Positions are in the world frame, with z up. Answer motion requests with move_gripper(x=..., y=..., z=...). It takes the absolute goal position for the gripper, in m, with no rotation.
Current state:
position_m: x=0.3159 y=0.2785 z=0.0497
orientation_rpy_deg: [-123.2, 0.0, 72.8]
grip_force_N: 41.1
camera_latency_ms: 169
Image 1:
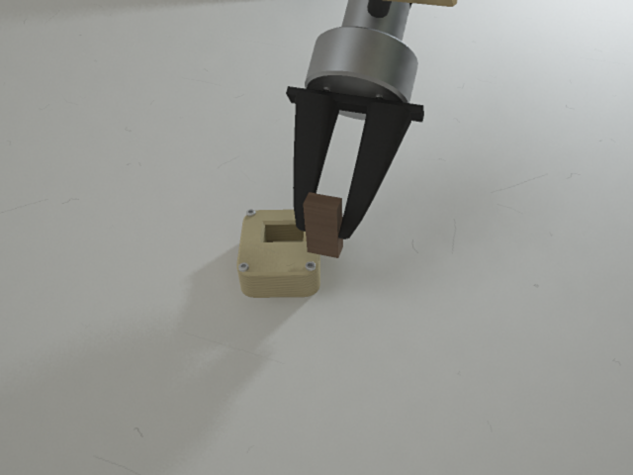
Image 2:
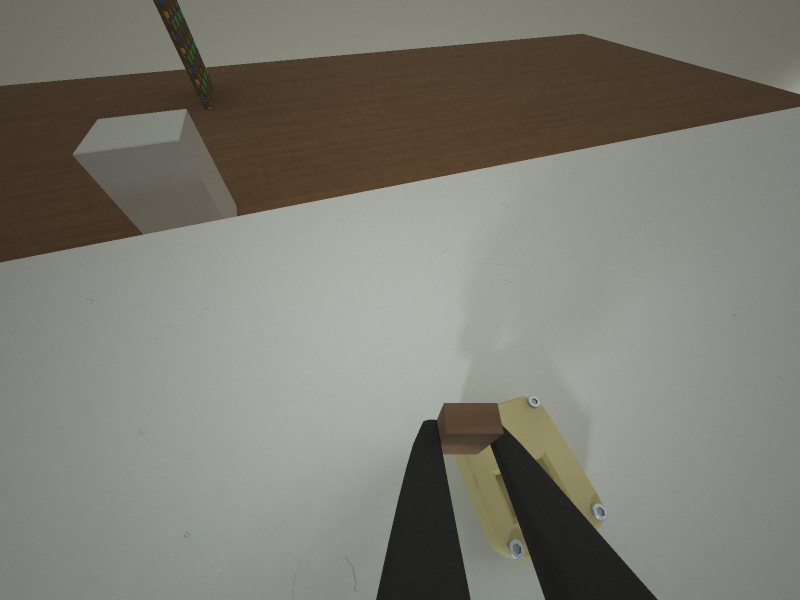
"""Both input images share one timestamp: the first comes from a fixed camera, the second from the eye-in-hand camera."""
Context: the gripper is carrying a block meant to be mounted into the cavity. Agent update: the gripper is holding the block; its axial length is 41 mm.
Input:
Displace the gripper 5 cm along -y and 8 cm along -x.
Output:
move_gripper(x=0.2359, y=0.2285, z=0.0497)

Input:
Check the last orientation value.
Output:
[-123.2, 0.0, 72.8]
